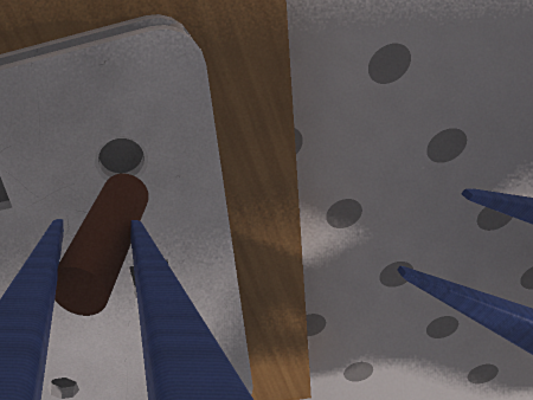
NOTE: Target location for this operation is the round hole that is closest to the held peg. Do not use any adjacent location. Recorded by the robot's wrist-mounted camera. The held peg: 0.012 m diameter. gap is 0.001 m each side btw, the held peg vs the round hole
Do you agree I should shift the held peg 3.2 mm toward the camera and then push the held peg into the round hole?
Not yet. That move goes the wrong way. Swing the held peg's tail end 16 degrees right, pivoting on its tip. Move the held peg 3.2 mm away from the camera. Then guide it straight in.
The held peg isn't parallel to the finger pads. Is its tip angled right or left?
right
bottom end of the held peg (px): [125, 194]
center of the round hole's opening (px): [121, 160]
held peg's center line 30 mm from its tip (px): [91, 264]
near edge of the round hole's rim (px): [119, 139]
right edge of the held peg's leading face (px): [148, 195]
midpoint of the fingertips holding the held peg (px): [97, 226]
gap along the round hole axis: 26.3 mm
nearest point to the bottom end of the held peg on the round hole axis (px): [125, 205]
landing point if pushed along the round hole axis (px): [121, 151]
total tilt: 16 degrees
